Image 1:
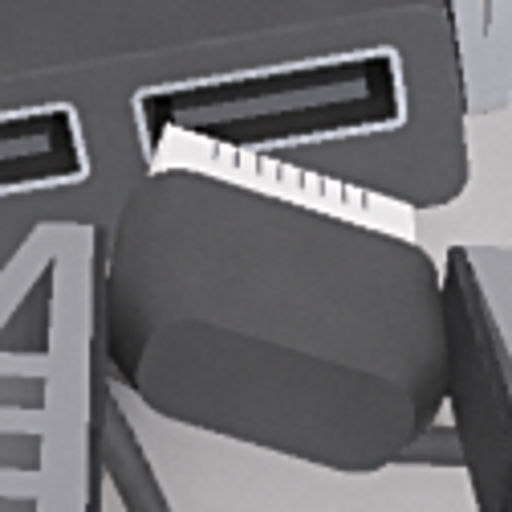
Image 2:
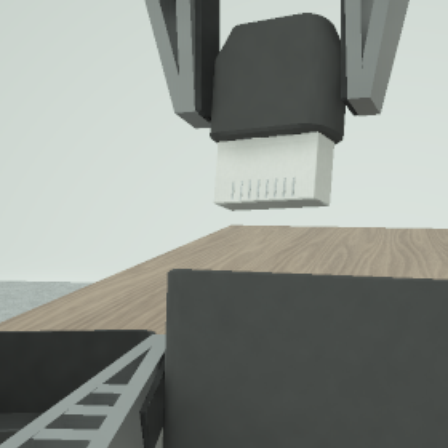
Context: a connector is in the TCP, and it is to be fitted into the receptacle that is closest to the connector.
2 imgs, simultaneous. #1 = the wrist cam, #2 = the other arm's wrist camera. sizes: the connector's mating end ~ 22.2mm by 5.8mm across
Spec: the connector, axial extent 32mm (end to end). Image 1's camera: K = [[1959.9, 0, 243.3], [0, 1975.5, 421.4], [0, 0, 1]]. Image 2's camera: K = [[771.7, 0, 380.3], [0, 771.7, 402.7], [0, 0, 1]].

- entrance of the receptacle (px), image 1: (270, 107)
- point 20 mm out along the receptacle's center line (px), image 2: (271, 168)
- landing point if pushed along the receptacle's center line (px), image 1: (274, 126)
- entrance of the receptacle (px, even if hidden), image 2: (267, 277)
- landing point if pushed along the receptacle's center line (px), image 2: (268, 279)
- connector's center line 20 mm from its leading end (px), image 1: (277, 311)
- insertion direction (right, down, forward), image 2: [-0.03, 1.00, 0.02]

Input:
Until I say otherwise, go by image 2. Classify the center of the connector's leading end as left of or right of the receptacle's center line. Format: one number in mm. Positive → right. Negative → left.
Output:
0

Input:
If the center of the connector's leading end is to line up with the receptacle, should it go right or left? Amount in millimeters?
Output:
0 mm

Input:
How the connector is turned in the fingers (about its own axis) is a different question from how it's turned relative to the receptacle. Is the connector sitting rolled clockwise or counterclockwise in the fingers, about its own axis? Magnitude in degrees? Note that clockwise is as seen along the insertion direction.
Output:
clockwise, 14°
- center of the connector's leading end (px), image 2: (270, 205)

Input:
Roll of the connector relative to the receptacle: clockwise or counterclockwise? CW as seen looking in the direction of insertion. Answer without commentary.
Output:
clockwise

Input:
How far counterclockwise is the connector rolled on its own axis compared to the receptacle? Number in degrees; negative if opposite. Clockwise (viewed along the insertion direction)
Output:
-29
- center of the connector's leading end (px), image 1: (279, 193)
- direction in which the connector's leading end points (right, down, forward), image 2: [-0.07, 1.00, 0.02]
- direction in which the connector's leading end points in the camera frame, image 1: [0.02, -0.55, 0.84]

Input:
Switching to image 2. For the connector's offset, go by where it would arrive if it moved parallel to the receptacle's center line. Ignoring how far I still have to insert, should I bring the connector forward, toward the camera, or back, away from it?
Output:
I should bring it forward.
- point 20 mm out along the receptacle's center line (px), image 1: (277, 207)
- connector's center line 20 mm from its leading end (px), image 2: (278, 97)
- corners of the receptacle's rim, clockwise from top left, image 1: (139, 96), (390, 53), (399, 119), (153, 160)
